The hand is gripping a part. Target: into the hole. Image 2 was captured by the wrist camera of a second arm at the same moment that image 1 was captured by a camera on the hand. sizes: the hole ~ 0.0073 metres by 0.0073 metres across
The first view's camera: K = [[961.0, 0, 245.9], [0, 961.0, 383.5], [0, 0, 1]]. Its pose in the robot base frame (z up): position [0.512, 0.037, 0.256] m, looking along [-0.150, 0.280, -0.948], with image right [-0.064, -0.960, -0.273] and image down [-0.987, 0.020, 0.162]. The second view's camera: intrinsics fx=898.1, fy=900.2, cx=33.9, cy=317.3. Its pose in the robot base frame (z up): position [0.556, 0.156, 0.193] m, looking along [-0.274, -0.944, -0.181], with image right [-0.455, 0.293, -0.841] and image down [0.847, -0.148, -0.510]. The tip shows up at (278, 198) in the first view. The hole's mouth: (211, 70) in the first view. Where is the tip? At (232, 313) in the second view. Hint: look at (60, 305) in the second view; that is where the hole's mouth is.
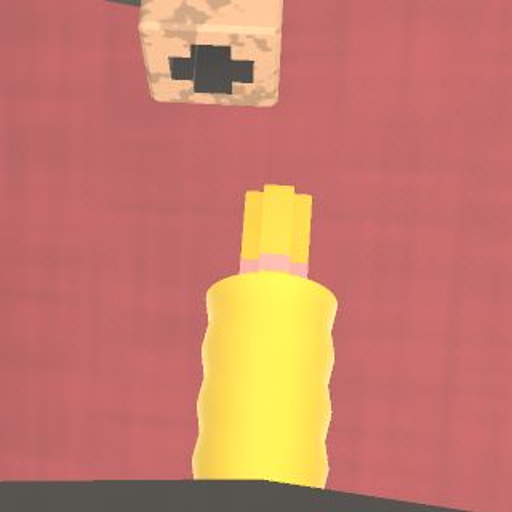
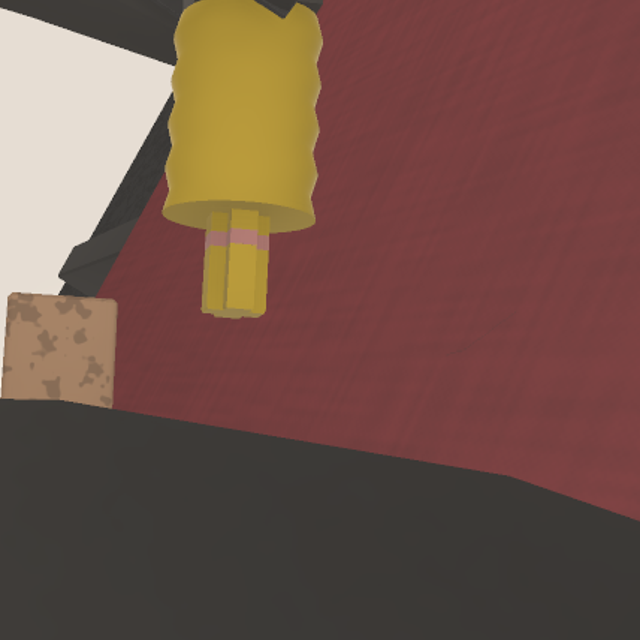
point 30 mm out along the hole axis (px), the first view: (187, 407)
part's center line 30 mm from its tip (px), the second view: (245, 75)
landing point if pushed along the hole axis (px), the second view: (232, 327)
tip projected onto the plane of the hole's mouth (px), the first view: (279, 183)
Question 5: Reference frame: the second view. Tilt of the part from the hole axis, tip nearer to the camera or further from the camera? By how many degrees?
further, 1°
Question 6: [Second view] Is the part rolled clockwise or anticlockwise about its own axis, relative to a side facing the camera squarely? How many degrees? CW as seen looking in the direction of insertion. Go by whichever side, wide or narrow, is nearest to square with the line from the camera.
anticlockwise, 13°
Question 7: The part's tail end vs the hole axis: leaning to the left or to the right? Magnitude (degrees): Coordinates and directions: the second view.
right, 1°
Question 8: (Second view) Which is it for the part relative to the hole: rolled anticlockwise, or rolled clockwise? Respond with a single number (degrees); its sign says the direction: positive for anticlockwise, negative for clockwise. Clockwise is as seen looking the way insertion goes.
0
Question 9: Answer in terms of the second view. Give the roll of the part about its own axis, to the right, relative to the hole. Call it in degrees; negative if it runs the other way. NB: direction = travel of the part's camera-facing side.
0
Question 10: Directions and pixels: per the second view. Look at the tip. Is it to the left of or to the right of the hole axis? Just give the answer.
right
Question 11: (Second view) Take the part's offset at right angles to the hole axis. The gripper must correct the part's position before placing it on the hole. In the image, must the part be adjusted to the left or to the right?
To the left
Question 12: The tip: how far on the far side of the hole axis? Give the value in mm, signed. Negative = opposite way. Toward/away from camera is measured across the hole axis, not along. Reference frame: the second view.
+9
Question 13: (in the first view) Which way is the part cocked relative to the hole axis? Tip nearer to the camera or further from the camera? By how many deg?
nearer, 1°
